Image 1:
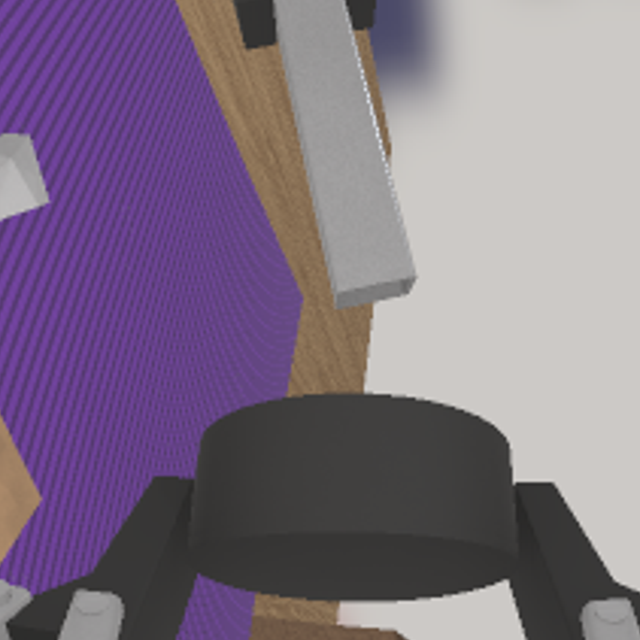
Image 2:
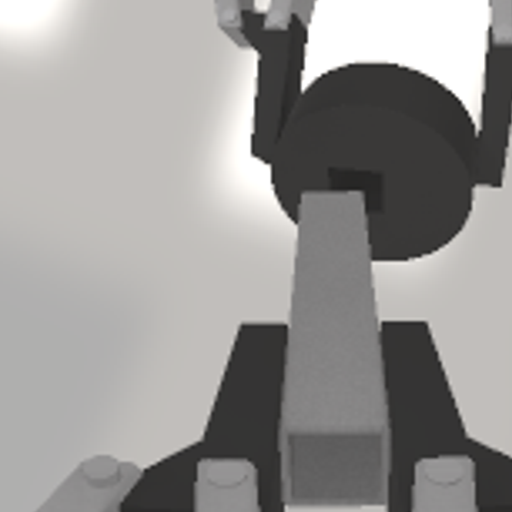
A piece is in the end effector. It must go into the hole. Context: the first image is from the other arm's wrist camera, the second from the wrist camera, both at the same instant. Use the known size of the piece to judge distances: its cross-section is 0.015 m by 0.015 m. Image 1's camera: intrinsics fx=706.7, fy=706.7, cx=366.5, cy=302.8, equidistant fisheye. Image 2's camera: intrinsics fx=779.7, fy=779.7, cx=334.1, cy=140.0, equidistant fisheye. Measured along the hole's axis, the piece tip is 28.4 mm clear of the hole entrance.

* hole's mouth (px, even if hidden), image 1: (374, 463)
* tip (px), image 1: (374, 293)
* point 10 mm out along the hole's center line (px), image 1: (375, 415)
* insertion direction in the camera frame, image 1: [-0.01, 0.83, -0.56]
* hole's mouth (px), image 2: (356, 190)
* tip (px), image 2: (332, 220)
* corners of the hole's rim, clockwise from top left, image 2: (327, 167), (382, 172), (383, 213), (331, 207)
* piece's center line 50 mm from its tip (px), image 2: (333, 322)
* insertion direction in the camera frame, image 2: [0.22, -0.61, 0.76]
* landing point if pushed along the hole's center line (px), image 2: (355, 148)
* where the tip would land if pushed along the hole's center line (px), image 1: (374, 431)
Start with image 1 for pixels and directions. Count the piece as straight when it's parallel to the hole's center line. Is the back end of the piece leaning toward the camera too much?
Yes
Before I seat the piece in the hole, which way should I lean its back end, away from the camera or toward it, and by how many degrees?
Away from the camera, by 22 degrees.
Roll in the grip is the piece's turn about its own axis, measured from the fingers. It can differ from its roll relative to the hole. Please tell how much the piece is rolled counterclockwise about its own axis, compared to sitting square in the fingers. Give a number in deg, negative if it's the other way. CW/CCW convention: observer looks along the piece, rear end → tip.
0
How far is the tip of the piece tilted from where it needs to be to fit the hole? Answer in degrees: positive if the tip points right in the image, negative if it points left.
+13°
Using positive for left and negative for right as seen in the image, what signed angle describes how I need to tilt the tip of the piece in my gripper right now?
13°
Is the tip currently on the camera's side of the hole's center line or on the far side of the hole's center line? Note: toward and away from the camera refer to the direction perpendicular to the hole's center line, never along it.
camera's side
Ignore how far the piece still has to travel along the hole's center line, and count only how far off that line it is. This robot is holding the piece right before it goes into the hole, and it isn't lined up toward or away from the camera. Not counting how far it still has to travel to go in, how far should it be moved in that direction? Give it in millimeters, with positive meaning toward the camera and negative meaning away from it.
-15.2 mm
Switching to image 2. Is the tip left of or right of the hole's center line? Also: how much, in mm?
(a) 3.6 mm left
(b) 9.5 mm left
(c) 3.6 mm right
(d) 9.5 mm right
a
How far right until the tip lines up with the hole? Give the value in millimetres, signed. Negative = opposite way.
+3.6
